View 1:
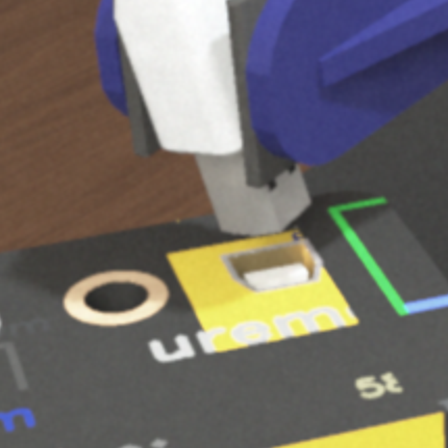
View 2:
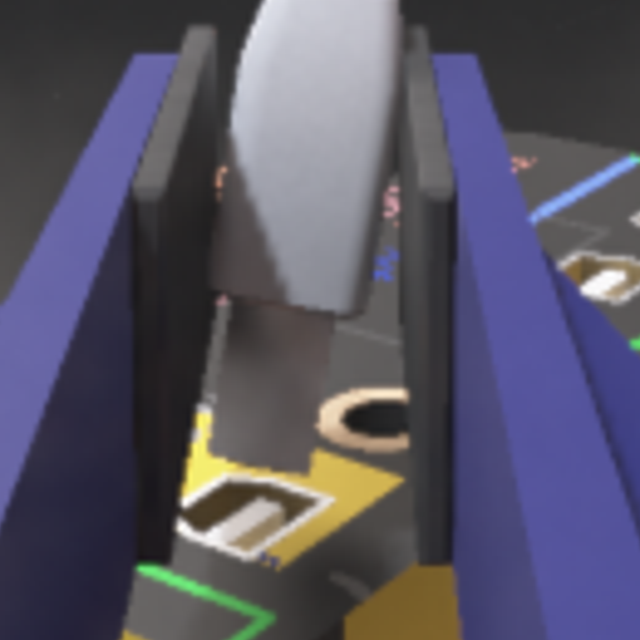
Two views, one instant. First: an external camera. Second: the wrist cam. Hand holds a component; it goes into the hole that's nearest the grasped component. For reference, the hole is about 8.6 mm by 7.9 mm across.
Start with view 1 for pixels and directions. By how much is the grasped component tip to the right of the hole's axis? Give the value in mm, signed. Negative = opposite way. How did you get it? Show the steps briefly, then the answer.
Tip at [270, 216], hole at [275, 267]
Gap along the axis ≈ 5.3 mm
Pushed straight in, it lands at [272, 258]
Its miss has a component of 2.4 px left
Scale that way ≈ 9.28 px/mm
Offset = 2.4 / 9.28 = 0.3 mm
Answer: -0.3
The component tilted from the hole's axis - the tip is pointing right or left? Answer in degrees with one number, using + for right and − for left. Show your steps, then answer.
Tip at [270, 216]
20 mm back along its center line: [214, 53]
If it were straight, that would be at [260, 46]
The difference has a component of 46.7 px left
At about 9.7 px/mm, that's 46.7 / 9.7 = 4.8 mm
Its upper end leans asin(4.8 / 20) = 14° that way, so its tip points right
Answer: 14
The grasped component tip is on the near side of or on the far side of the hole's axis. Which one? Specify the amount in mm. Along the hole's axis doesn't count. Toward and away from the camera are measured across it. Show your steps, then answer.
View 1: tip at [270, 216], hole at [275, 267]
View 2: tip at [258, 450], hole at [243, 511]
Let g be the gap along the axis, d the offset away from view 1's camera, and s the offset to the right in view 1
s ≈ -0.3 mm
In view 1 it looks 5.5 mm out along the axis: 0.87 g + 0.5 d = 5.5
In view 2 it looks 4.0 mm out along the axis: 0.88 g - 0.39 d - 0.27 s = 4.0
Solving: g = 5.3 mm, d = 1.8 mm
Answer: 1.8 mm to the far side
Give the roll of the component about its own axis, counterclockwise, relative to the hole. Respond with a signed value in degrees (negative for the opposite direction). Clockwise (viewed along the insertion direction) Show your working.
Across its tip, its midline runs from [248, 236] to [291, 196]
Matched to the hole, that would run from [235, 230] to [304, 202]
So it's rolled about 37° counterclockwise
Answer: 37
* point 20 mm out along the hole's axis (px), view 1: [266, 99]
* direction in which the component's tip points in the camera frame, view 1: [0.28, 0.87, 0.41]
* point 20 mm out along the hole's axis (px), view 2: [231, 246]
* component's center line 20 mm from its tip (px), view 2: [305, 173]
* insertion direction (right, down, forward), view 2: [0.03, 0.98, 0.19]
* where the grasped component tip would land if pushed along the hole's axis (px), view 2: [261, 519]
